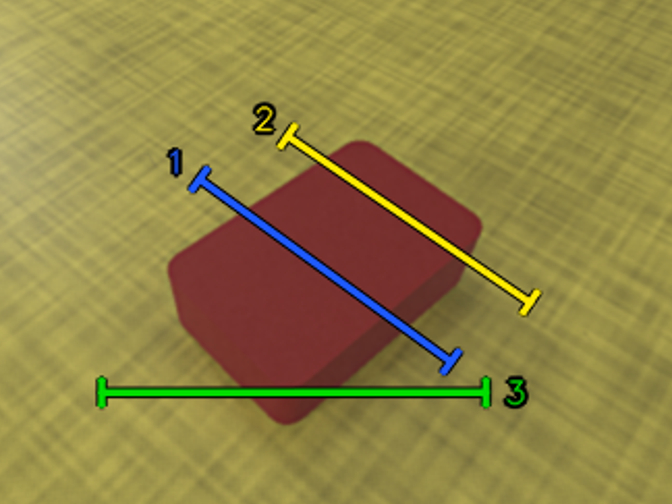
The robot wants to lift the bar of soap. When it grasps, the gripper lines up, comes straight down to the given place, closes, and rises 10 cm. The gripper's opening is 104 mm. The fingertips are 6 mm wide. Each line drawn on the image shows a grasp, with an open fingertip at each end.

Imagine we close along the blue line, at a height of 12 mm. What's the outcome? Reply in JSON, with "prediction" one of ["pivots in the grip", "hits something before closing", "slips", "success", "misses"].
{"prediction": "success"}
